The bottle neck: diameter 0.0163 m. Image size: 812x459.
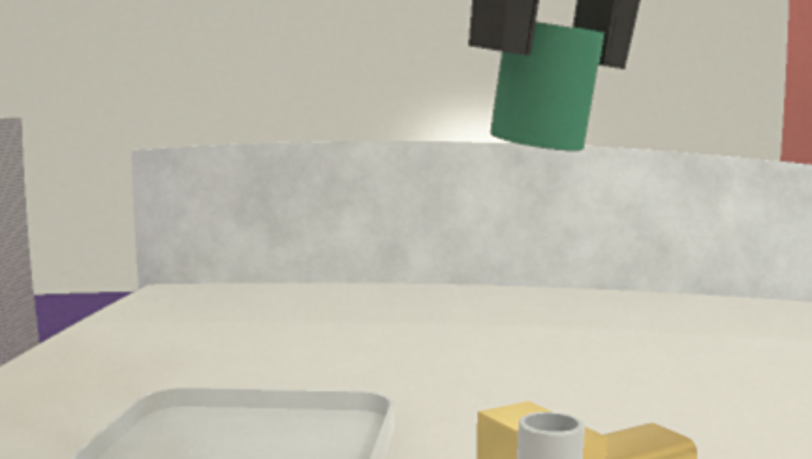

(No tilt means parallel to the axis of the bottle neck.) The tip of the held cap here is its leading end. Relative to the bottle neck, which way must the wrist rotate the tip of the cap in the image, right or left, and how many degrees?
Right, 7 degrees

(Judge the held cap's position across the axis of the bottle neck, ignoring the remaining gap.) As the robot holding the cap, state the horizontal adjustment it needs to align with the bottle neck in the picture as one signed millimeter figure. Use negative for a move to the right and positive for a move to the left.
-6.5 mm

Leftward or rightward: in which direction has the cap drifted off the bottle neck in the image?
Leftward

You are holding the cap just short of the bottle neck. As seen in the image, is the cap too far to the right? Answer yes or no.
No

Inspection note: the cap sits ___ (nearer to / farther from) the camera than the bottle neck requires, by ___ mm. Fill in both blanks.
Farther from, 4.0 mm

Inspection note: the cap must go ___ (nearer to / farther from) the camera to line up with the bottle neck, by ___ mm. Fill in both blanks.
Nearer to, 4.0 mm

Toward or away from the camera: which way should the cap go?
Toward the camera

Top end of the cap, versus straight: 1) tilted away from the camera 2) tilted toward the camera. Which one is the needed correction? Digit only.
1
